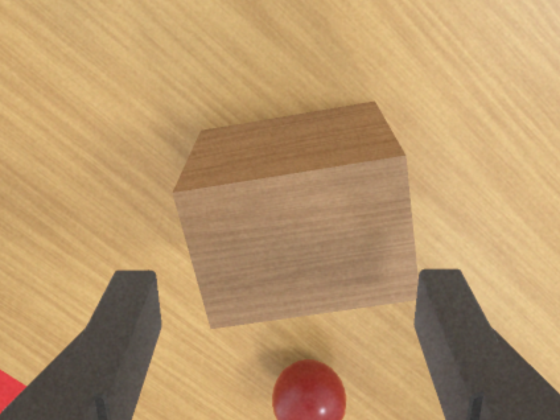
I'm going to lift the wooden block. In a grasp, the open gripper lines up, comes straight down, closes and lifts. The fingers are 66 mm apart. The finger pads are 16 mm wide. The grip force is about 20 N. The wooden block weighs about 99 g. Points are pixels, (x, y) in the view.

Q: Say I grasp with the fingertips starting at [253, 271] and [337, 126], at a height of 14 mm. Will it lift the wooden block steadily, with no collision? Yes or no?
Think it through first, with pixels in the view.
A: Way in: a finger hits the wooden block at [375, 182].
Answer: No
